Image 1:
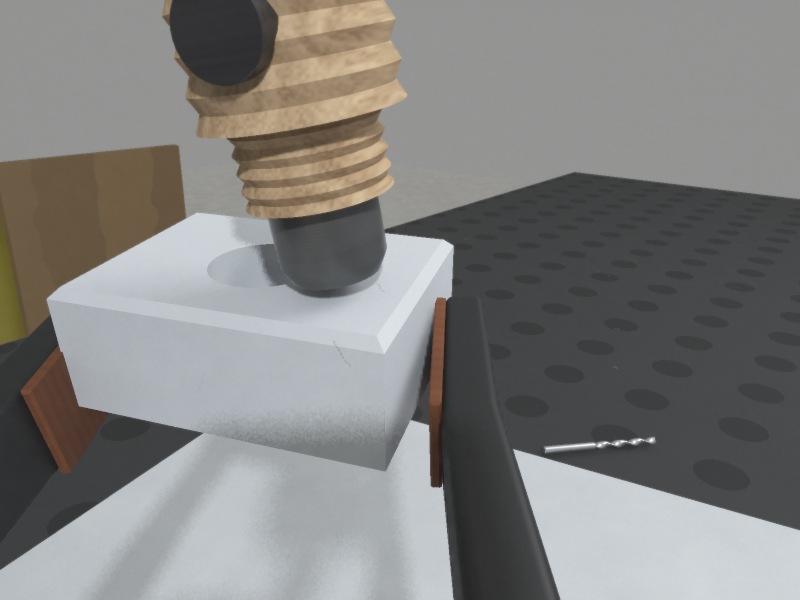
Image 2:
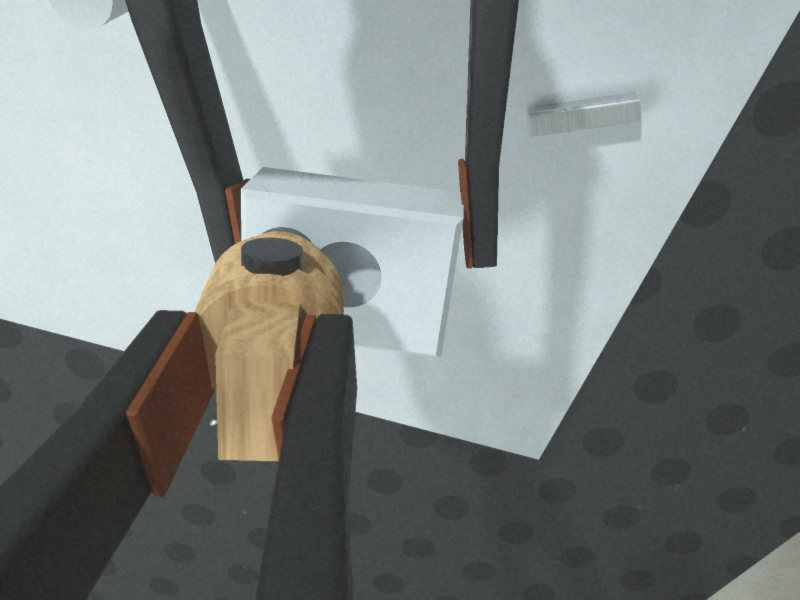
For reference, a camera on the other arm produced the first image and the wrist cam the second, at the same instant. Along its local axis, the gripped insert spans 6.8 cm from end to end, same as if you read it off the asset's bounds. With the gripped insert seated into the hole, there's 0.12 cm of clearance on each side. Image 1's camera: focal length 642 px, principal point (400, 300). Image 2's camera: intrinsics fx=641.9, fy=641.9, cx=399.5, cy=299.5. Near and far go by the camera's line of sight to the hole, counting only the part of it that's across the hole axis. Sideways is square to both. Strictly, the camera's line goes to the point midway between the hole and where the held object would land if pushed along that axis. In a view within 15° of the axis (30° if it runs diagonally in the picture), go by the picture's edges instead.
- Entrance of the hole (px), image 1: (264, 264)
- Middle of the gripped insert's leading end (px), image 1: (337, 271)
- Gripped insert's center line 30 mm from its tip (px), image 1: (295, 78)
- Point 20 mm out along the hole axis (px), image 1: (252, 151)
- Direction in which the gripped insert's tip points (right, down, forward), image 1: [0.16, 0.90, 0.40]
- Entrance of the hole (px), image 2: (345, 275)
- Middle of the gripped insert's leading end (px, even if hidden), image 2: (284, 254)
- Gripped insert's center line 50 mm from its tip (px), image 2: (265, 355)
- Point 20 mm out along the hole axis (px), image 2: (332, 309)
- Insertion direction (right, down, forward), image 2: [0.08, -0.45, 0.89]
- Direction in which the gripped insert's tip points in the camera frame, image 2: [-0.08, -0.46, 0.89]
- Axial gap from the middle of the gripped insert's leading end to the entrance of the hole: 3.0 mm
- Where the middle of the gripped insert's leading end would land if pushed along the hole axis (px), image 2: (287, 249)
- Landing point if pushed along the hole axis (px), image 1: (337, 287)

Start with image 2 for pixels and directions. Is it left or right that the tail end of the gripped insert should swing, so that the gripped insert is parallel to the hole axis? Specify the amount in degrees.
Left, 9 degrees
